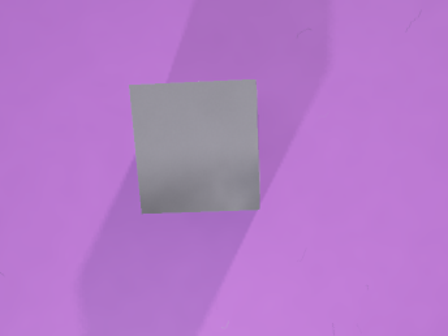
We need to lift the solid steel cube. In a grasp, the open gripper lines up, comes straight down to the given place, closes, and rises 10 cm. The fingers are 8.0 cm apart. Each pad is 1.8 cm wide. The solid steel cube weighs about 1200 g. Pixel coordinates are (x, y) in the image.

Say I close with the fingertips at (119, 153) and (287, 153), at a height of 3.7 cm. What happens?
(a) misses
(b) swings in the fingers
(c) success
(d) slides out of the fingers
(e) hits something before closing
c
